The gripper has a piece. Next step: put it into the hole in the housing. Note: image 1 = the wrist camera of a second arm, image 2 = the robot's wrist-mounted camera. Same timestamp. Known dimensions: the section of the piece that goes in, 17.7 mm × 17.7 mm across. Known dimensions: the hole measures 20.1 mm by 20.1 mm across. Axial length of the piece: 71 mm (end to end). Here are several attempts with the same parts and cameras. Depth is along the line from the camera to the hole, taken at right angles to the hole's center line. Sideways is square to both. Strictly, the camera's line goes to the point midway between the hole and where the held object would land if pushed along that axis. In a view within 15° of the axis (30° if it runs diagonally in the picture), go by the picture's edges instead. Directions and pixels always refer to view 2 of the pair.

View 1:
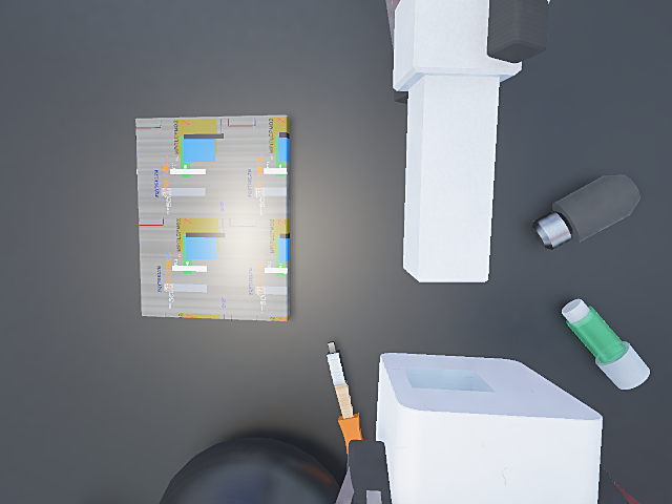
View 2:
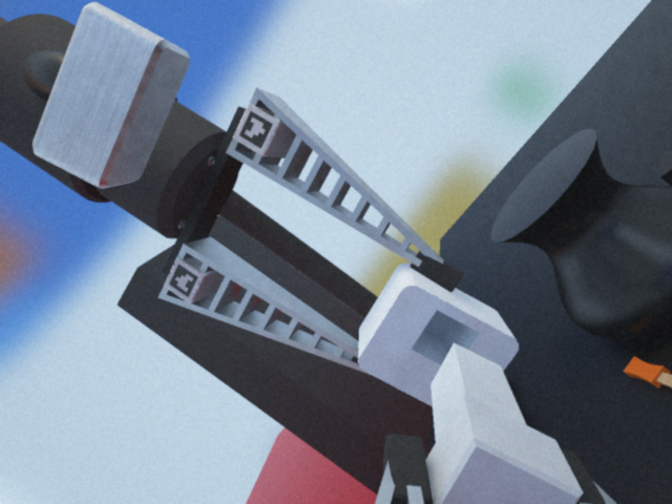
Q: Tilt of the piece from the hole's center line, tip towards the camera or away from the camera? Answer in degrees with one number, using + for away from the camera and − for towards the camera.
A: 7
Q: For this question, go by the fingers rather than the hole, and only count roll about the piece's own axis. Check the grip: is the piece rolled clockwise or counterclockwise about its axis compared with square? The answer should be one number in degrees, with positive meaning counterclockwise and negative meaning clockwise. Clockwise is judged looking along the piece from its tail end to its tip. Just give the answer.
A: -21
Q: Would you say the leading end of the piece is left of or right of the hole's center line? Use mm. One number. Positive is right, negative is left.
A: 2.7
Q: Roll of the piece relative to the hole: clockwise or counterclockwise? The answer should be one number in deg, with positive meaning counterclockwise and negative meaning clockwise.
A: 4
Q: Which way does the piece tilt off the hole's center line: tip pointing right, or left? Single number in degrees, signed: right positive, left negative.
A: 3
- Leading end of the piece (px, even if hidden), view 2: (464,374)
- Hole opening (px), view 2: (444,341)
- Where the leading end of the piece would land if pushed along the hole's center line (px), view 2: (451,340)

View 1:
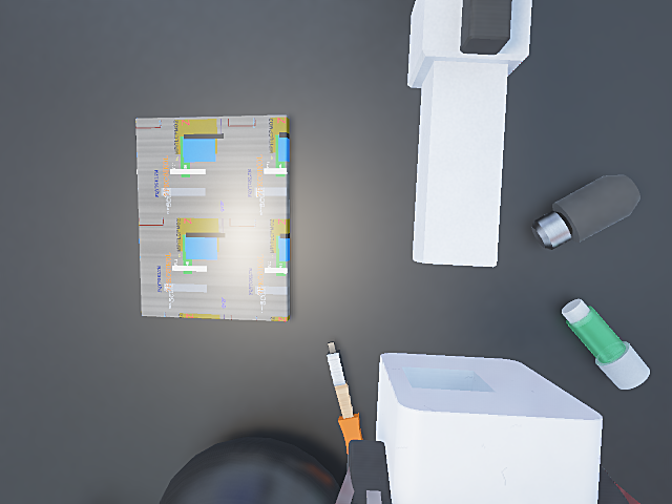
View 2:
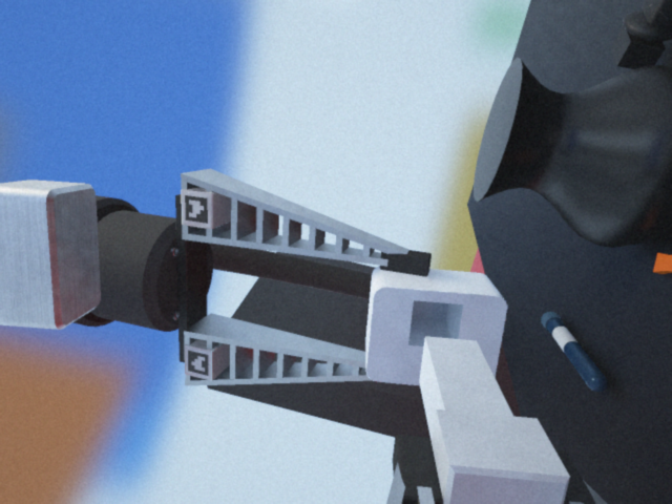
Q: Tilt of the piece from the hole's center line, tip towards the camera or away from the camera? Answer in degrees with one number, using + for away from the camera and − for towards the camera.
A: 0
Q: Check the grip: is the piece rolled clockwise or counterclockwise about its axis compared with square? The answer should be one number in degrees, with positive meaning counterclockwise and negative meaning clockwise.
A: 0
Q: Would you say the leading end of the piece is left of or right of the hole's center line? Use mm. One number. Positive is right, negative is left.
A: 0.0
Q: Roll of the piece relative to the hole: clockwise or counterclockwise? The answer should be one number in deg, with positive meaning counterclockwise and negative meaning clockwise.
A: 0
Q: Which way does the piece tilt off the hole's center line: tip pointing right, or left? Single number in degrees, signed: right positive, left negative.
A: 0
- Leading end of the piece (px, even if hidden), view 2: (447,360)
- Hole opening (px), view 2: (435,325)
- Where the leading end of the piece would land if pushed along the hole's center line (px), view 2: (435,325)

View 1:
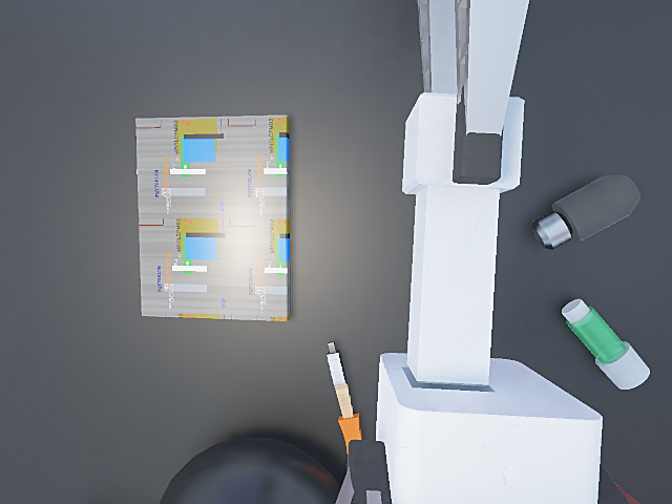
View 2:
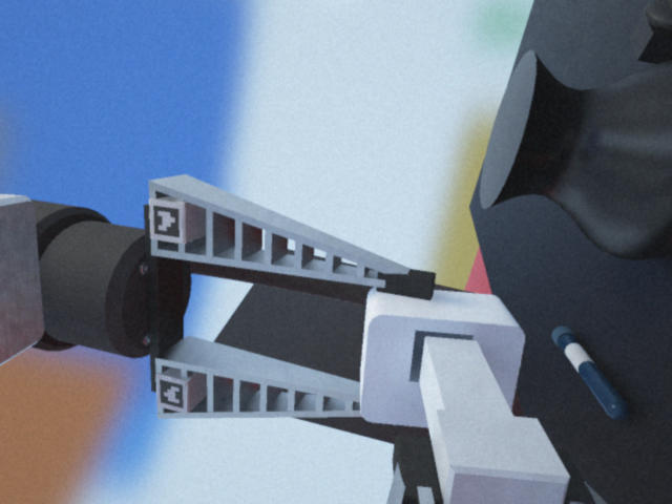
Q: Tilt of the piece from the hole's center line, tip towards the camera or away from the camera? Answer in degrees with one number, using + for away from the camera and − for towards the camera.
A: 0
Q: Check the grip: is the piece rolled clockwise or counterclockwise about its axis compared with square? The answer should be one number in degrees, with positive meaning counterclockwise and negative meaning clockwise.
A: 0
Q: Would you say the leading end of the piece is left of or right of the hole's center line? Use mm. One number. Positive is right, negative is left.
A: 2.0
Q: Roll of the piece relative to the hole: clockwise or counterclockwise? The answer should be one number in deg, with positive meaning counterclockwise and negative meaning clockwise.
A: 0
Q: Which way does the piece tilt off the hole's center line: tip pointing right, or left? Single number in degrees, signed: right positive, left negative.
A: 0
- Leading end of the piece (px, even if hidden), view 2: (447,360)
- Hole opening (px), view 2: (440,358)
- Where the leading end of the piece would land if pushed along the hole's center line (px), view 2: (447,360)
